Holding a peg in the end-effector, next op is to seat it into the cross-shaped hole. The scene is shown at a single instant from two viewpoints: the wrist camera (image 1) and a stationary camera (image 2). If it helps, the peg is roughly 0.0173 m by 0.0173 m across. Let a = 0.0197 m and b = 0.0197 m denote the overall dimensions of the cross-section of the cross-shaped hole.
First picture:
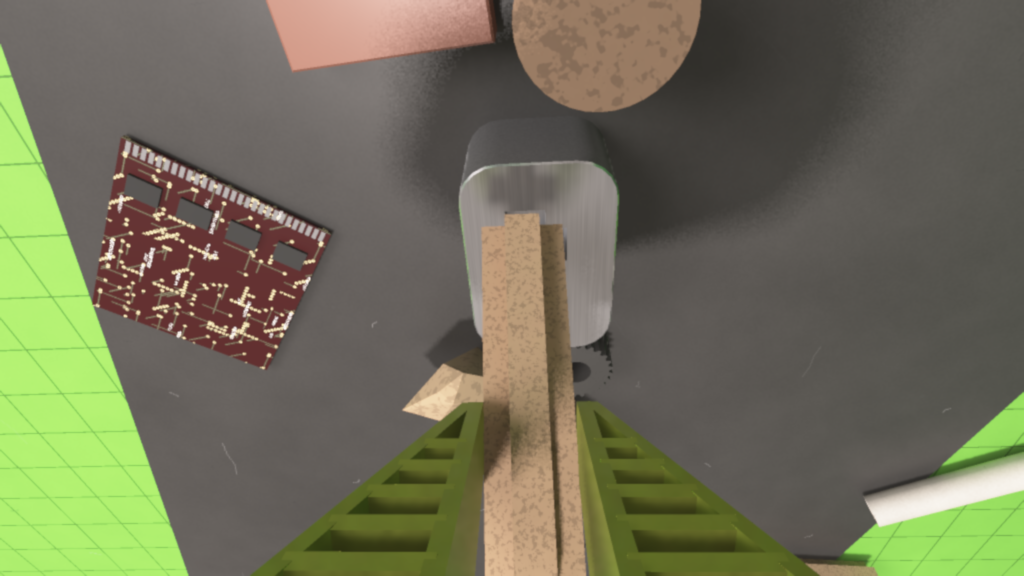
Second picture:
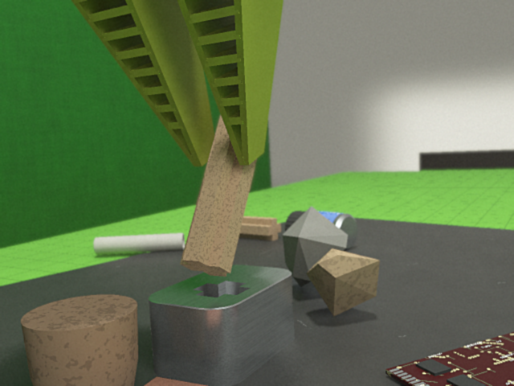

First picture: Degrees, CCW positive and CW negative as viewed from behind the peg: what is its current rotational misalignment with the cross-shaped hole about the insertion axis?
-2°

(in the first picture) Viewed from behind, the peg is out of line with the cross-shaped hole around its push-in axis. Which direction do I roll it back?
Counterclockwise

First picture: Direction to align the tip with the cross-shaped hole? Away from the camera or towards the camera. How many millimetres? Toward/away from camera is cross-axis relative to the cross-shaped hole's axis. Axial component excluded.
away, 10.2 mm

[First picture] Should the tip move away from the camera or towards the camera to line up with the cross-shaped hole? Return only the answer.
away

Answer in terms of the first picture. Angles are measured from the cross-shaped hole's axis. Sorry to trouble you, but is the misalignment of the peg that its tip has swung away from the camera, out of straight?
No

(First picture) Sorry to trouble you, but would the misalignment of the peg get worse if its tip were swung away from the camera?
No
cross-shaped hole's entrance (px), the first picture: [526, 245]
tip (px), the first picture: [522, 232]
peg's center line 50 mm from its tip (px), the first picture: [531, 472]
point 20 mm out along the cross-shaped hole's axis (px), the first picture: [527, 296]
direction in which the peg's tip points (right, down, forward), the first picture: [-0.03, -0.93, 0.35]
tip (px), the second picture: [204, 268]
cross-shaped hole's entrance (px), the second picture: [221, 288]
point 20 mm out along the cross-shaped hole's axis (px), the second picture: [218, 235]
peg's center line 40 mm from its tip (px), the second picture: [230, 167]
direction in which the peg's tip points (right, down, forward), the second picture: [-0.21, 0.91, -0.37]
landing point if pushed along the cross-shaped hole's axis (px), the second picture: [206, 296]
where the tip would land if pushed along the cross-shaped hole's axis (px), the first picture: [522, 209]
